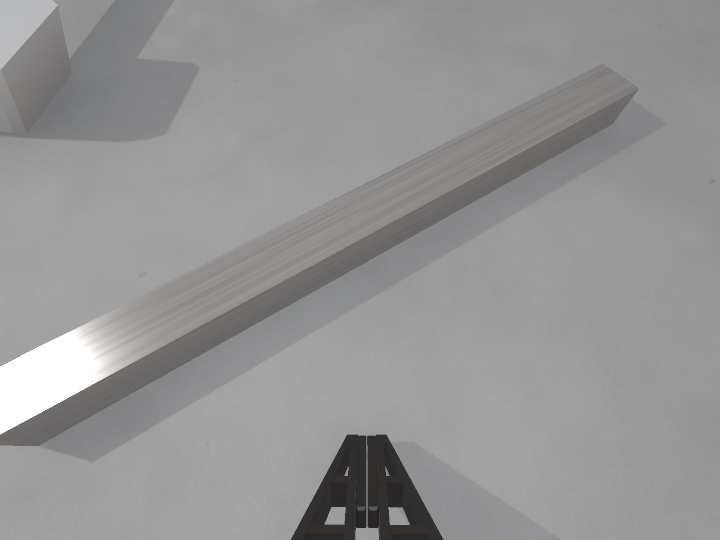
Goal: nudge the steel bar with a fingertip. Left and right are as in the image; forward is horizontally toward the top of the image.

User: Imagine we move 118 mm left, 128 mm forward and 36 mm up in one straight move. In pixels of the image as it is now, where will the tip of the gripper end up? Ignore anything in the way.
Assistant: (19, 30)

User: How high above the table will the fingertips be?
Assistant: 41 mm

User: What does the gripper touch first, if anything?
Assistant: The steel bar
